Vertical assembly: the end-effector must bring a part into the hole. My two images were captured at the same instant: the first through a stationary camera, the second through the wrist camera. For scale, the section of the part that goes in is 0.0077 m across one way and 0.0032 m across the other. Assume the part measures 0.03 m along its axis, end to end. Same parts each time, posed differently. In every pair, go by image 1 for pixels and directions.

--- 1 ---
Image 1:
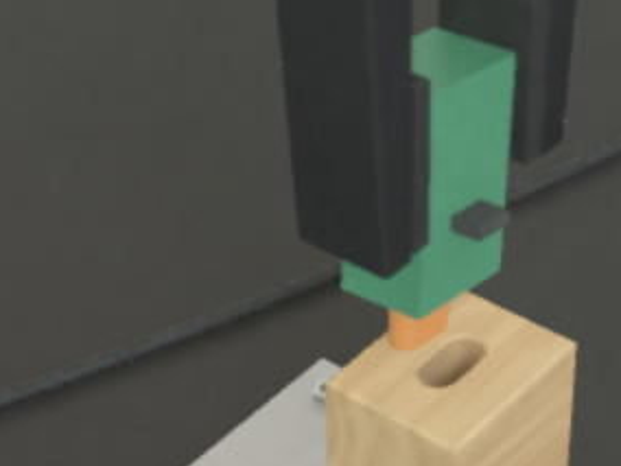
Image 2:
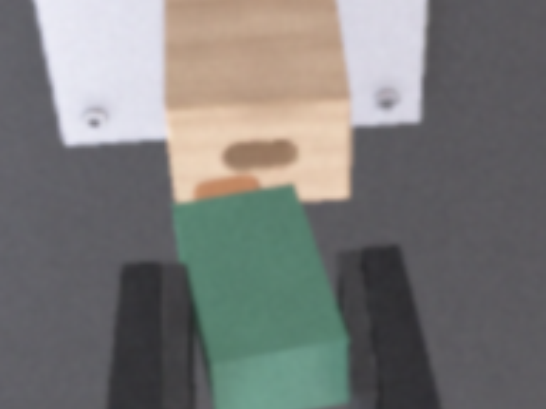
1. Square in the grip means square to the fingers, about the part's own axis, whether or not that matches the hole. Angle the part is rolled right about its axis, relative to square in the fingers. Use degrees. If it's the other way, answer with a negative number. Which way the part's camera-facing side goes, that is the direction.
0
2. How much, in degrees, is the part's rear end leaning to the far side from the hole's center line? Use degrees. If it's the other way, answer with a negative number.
+9

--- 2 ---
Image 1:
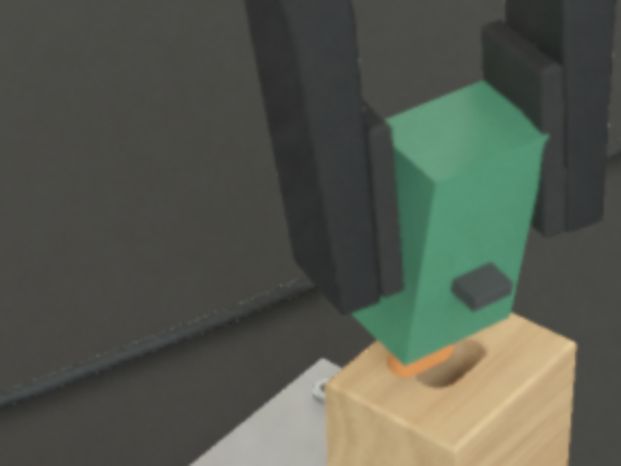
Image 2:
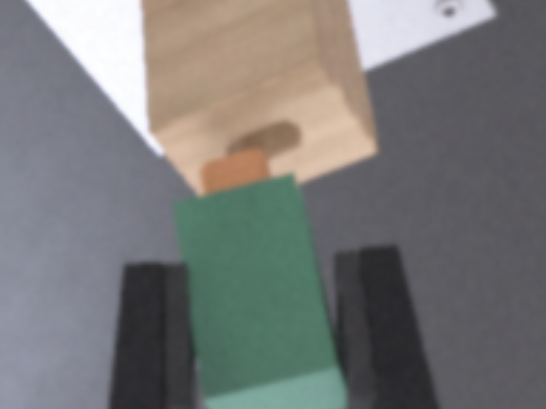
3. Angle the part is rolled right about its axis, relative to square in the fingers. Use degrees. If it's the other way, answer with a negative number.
+10
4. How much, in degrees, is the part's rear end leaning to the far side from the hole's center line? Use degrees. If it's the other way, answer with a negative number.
-4

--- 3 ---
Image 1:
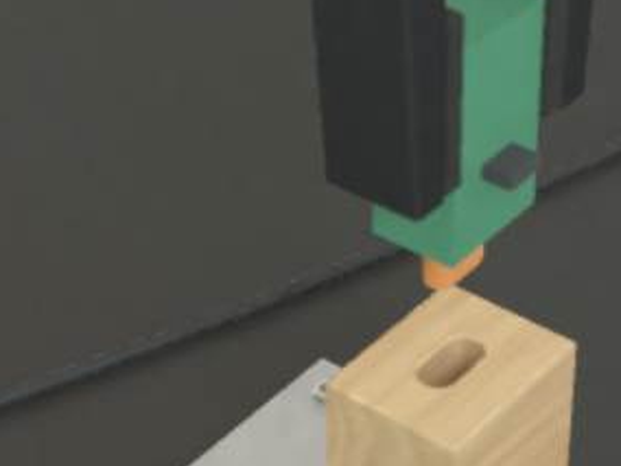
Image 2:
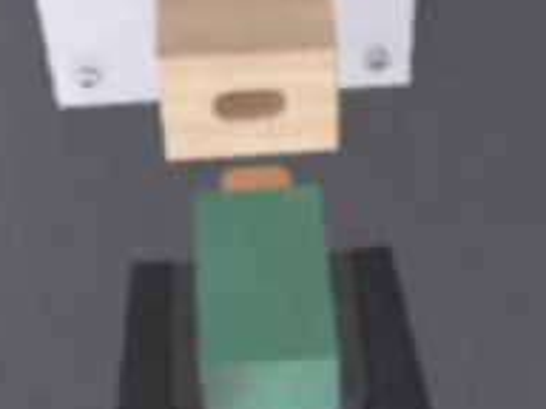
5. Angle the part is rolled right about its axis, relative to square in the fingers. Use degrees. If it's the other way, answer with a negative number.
0
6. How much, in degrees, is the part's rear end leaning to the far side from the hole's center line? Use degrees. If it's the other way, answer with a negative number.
0

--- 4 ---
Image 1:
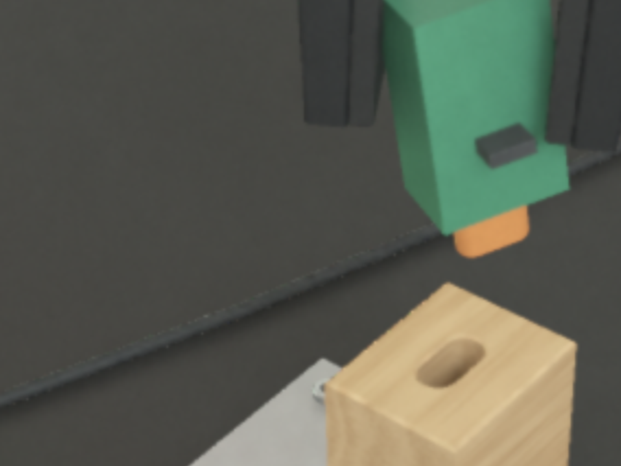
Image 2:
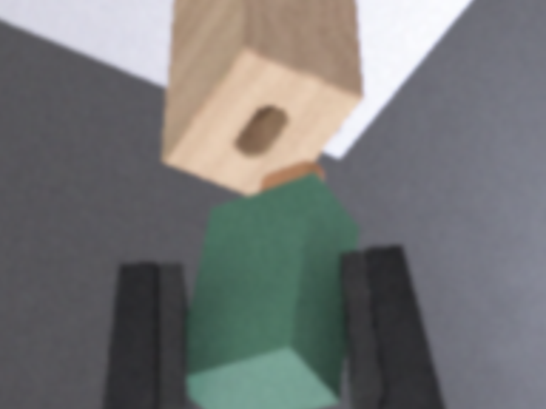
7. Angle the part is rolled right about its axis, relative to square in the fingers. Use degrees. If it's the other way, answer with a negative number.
+30
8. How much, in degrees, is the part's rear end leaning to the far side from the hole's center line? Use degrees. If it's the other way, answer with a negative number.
0
